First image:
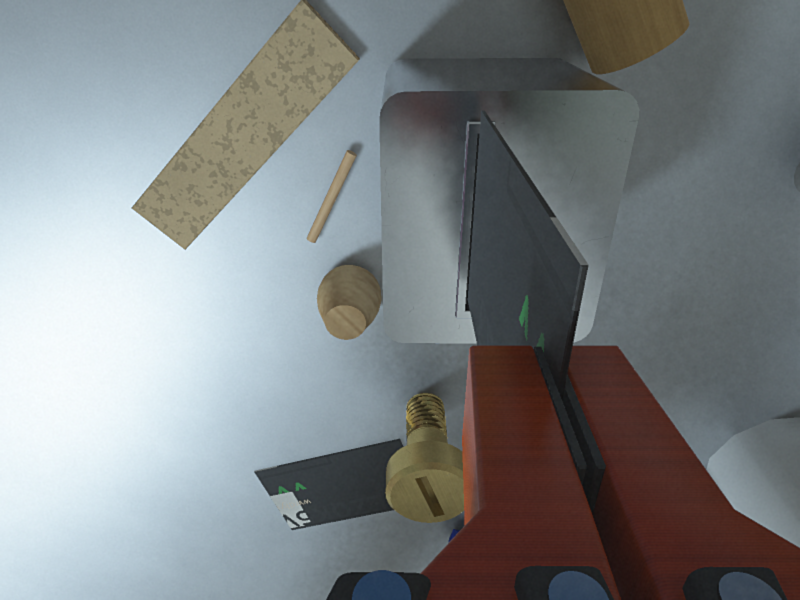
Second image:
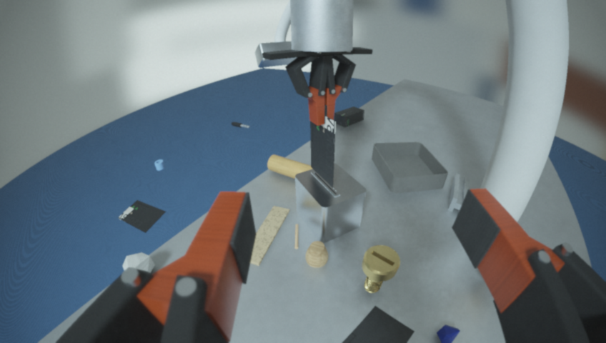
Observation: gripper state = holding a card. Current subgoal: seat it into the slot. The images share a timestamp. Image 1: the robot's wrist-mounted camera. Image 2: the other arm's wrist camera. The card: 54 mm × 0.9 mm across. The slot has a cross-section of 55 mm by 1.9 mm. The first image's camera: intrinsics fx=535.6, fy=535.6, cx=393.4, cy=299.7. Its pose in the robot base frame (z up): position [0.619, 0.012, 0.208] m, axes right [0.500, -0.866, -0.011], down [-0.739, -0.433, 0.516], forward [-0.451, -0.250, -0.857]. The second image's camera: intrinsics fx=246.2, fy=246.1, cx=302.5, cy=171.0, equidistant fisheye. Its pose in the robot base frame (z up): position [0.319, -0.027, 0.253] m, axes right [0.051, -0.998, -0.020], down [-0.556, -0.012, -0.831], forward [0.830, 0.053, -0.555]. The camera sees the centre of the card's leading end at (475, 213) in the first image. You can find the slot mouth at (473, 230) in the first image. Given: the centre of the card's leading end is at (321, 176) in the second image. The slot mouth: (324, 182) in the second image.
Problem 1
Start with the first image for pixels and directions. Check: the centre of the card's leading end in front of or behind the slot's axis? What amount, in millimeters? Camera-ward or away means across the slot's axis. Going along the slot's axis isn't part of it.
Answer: In front, 7 mm
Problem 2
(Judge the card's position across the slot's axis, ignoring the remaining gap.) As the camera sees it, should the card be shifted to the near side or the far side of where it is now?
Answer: the far side
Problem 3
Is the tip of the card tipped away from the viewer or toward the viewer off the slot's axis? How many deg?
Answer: Away, 0.9°
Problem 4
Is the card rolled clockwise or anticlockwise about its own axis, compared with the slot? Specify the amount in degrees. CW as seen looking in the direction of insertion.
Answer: 0.0°
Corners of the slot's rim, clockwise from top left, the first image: (477, 135), (484, 135), (470, 310), (464, 310)
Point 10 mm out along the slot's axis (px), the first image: (478, 245)
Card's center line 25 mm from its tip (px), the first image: (487, 252)
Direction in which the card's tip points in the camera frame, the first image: [0.01, -0.50, 0.86]
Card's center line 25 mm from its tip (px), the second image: (321, 160)
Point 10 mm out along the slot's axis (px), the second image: (324, 176)
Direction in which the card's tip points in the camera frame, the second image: [0.03, 0.84, 0.54]
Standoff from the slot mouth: 5 mm
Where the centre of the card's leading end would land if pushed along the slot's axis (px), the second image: (321, 180)
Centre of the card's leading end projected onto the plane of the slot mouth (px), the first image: (473, 207)
